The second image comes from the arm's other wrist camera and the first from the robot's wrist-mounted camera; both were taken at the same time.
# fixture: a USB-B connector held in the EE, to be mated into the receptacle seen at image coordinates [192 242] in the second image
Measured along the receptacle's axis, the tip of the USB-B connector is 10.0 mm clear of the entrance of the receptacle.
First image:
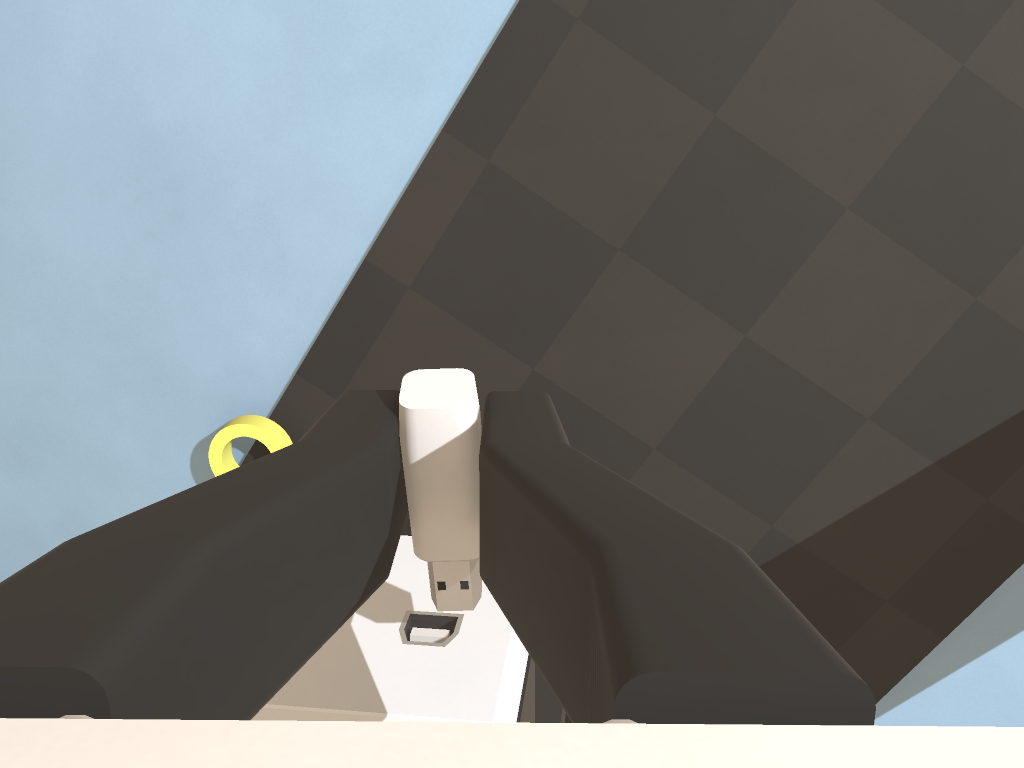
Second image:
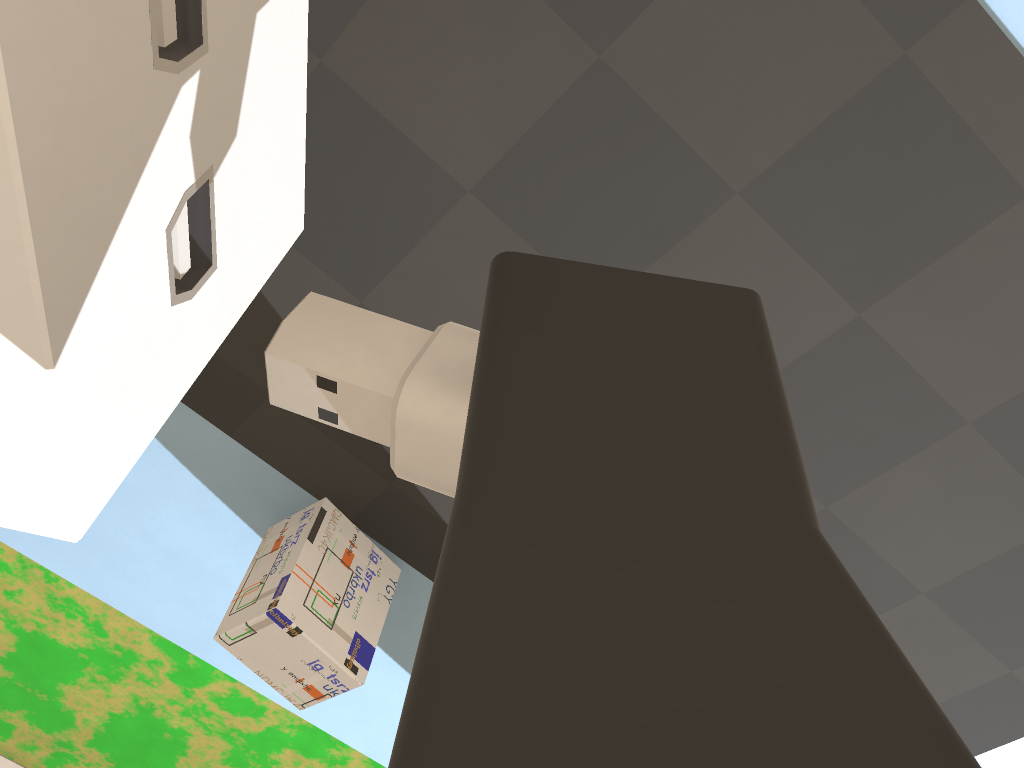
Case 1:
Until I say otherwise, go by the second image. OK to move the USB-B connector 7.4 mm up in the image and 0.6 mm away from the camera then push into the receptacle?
Not yet. Tilt the USB-B connector's back end 6.5 degrees up in the image and 10.1 degrees away from the camera, pivoting on its tip. Turn it 6.8 degrees clockwise, as seen from its back end. Then make that move, and slide it straight in.
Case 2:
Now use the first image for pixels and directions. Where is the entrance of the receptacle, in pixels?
[429, 628]
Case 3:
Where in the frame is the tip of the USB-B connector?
[456, 595]
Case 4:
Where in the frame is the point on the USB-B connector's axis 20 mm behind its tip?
[447, 497]
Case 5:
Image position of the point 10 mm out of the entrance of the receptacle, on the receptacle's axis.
[427, 577]
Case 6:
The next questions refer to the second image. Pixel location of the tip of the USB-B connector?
[288, 352]
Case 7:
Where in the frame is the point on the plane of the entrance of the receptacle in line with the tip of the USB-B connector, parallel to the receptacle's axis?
[173, 328]
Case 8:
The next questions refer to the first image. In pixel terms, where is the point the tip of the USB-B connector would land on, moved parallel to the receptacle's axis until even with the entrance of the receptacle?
[458, 647]
